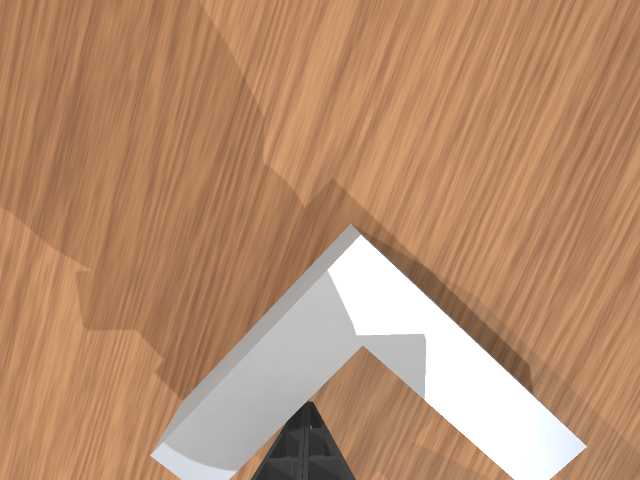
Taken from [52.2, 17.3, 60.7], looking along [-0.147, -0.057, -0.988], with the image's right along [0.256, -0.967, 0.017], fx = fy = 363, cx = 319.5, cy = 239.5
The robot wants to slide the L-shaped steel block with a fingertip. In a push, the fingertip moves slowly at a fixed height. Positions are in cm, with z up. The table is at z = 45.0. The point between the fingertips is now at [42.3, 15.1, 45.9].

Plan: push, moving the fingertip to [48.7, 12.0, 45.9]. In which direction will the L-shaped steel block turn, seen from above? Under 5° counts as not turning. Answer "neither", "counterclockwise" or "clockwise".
neither
